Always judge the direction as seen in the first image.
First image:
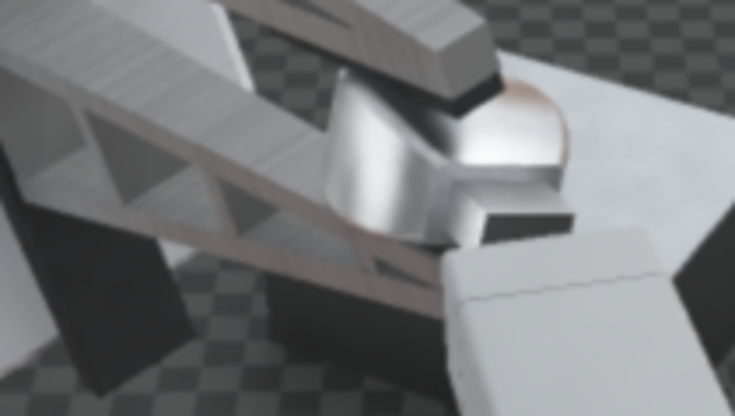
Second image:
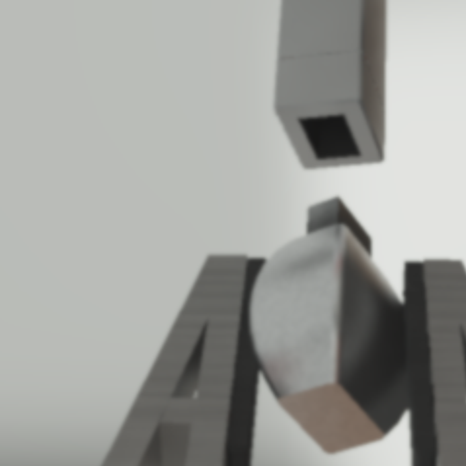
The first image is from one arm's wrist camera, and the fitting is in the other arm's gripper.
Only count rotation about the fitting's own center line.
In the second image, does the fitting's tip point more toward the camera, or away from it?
away
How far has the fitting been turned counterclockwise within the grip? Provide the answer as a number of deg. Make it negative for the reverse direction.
-30
